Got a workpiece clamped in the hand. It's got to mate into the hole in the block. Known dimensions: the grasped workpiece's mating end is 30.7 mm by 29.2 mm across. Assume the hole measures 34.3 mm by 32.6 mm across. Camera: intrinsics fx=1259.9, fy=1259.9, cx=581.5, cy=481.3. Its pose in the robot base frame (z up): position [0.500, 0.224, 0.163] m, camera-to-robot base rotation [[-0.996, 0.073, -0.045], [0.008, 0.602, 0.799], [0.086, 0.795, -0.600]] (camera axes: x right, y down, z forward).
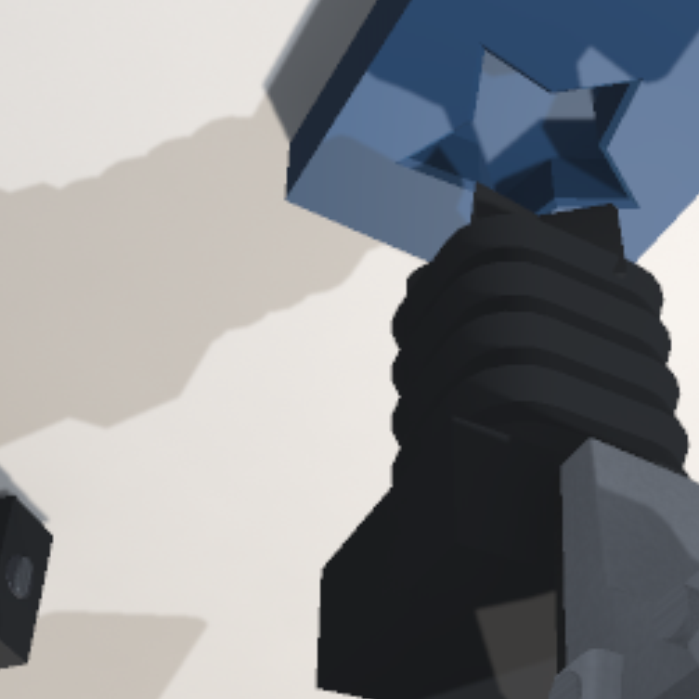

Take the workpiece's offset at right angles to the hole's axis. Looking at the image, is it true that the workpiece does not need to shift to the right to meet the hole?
No

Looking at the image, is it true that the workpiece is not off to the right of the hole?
Yes

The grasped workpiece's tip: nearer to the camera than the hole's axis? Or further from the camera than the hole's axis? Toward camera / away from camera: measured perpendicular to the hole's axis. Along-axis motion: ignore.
Further

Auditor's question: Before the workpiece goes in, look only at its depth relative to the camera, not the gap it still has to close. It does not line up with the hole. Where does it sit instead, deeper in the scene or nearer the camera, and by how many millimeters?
Deeper in the scene, 1.8 mm

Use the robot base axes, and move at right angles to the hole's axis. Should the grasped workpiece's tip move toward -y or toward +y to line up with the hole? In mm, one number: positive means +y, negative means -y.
-1.9

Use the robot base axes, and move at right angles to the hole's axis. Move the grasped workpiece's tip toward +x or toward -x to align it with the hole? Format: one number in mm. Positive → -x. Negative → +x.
2.6

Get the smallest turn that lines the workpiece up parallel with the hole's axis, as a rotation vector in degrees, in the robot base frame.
[0, 0, 0]

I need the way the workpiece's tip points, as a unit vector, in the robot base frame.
[0.00, 0.00, -1.00]

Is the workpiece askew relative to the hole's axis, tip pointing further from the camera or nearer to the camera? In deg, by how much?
0°

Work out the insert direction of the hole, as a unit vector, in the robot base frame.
[0.00, 0.00, -1.00]

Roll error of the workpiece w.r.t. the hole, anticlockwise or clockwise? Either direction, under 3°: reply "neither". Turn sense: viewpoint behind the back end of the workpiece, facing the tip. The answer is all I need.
neither

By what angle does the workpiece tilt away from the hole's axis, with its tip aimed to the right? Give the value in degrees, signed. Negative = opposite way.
0

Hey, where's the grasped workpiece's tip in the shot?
[522, 261]

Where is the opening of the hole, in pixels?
[532, 153]

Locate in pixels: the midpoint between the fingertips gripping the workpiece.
[544, 581]

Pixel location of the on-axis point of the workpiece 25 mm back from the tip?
[534, 398]

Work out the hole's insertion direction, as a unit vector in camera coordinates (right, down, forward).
[-0.09, -0.80, 0.60]

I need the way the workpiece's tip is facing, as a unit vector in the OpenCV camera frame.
[-0.09, -0.80, 0.60]

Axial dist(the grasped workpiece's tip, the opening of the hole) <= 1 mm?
No

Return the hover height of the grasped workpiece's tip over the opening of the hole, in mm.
20.6

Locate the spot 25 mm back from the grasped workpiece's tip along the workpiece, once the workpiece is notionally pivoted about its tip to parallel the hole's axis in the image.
[534, 398]

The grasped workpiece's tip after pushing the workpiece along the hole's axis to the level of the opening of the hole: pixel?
[514, 165]
